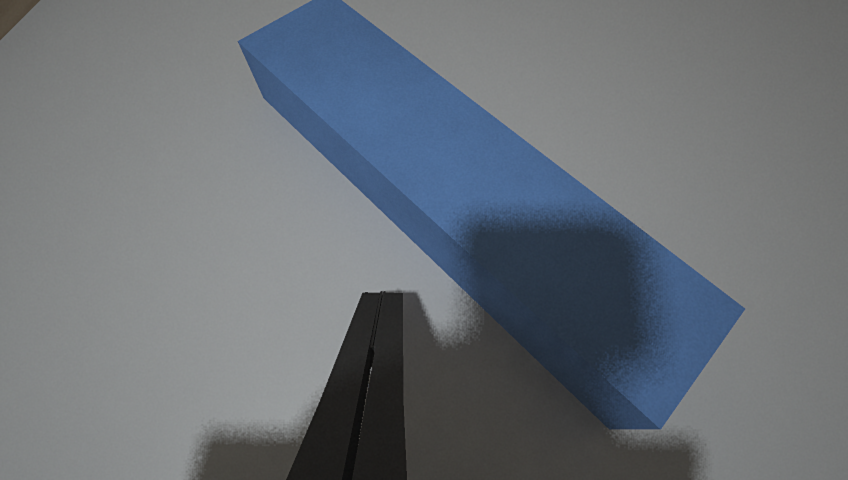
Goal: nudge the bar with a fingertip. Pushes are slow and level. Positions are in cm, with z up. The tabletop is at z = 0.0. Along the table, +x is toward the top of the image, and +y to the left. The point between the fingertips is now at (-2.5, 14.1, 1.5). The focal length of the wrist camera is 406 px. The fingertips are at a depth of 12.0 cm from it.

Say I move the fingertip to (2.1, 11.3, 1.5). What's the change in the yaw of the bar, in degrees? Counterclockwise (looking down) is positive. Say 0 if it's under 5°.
14

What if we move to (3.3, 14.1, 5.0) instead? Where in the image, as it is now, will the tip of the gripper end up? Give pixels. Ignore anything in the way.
(383, 61)

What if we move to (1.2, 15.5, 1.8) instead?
(345, 184)

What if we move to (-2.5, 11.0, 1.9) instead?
(488, 296)

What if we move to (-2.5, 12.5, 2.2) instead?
(438, 290)
